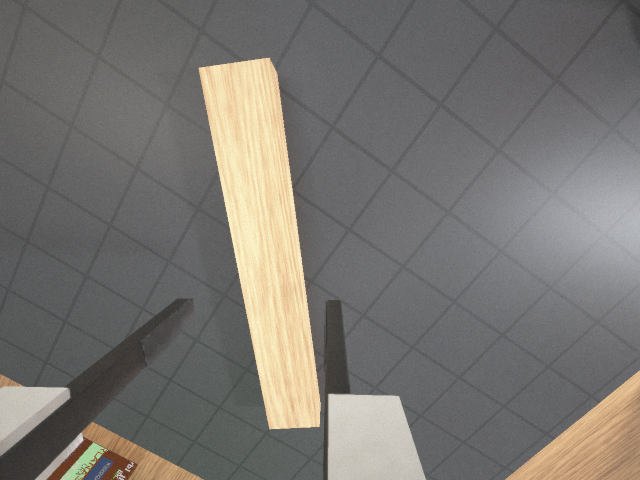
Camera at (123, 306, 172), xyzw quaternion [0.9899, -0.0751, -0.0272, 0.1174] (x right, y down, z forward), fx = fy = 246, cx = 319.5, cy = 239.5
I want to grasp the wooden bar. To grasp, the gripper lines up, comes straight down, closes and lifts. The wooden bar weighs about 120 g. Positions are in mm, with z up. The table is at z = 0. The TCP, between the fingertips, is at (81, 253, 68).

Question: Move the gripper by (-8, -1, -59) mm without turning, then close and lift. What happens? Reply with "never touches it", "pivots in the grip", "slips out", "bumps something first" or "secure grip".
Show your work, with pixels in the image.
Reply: Open fingertips: (227, 268) and (315, 269)
Their height above the table: 9 mm
Way in: clear.
The fingers overlap it by 11 mm from their tips.
Width at the pads: 40 mm
Once gripped, the pads press on it about 5° from head-on.
Weight: about 120 g
Center of mass: (272, 272), 3 mm horizontally from the middle of where it's gripped
The pads can hold that.
Answer: secure grip

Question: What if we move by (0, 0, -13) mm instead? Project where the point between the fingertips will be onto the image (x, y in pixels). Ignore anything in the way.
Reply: (266, 296)

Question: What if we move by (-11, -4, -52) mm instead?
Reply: (266, 278)
